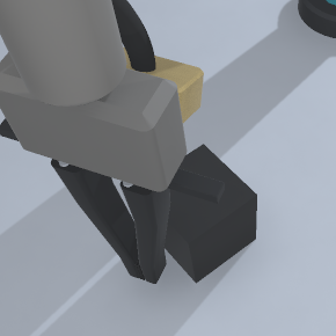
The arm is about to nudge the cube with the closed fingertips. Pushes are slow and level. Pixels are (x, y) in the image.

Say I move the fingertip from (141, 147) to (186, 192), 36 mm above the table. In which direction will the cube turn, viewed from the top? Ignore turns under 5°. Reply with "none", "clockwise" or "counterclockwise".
none
